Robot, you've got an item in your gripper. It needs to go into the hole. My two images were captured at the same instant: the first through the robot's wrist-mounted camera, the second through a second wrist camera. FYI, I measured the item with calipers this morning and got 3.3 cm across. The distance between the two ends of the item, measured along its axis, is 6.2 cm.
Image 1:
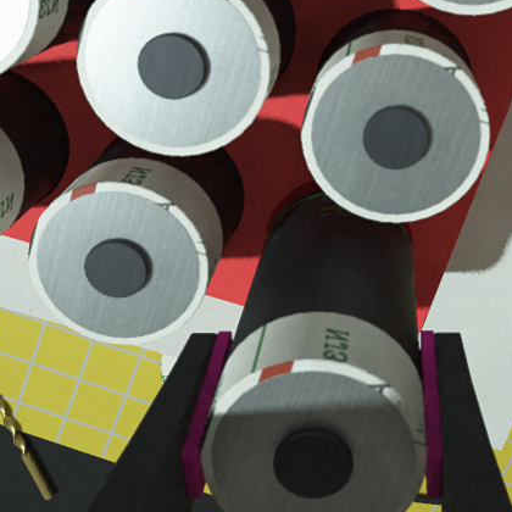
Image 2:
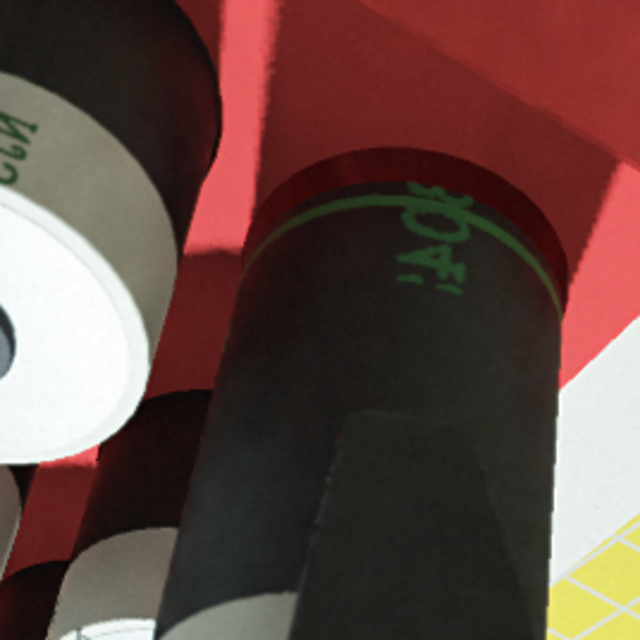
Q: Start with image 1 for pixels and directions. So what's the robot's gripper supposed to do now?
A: It's lined up and straight, so slide it straight in.
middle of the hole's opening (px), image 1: (338, 246)
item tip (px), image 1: (338, 255)
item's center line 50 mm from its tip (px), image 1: (320, 408)
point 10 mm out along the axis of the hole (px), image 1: (335, 268)
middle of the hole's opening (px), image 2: (403, 286)
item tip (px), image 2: (399, 313)
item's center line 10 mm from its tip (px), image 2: (389, 382)
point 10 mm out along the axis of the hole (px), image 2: (393, 353)
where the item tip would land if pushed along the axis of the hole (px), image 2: (404, 283)
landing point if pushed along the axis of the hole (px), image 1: (339, 246)
